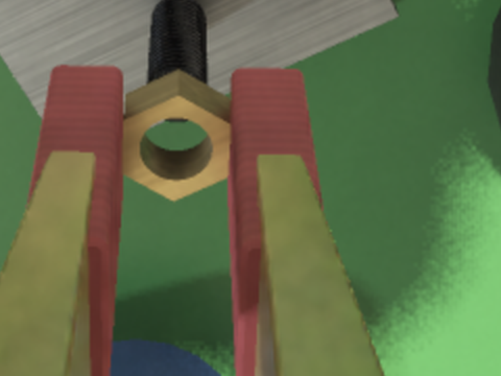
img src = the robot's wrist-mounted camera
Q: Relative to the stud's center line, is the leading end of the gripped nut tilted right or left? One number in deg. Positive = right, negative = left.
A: 0
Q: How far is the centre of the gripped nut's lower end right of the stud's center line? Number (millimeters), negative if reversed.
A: 0
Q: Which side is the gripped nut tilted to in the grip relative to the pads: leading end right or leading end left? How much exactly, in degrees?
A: 0°
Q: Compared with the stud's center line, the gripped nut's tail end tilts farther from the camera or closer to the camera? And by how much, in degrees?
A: 0°
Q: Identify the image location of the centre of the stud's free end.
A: (176, 97)
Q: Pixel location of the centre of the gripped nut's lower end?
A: (176, 120)
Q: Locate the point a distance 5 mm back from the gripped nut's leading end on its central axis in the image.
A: (176, 148)
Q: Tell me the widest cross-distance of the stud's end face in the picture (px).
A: 60 px
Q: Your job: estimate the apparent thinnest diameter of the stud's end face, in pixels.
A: 53 px
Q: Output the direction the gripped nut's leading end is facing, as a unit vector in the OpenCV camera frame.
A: [0.00, -0.45, 0.89]
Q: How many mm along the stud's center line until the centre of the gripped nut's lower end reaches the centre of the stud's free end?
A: 4 mm
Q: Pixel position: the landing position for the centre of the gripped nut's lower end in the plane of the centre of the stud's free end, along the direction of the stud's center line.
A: (176, 99)
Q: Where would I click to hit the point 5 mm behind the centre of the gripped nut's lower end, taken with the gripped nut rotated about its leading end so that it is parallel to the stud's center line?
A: (175, 148)
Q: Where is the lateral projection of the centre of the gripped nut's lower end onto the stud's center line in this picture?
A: (176, 118)
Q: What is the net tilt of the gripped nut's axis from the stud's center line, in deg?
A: 0°
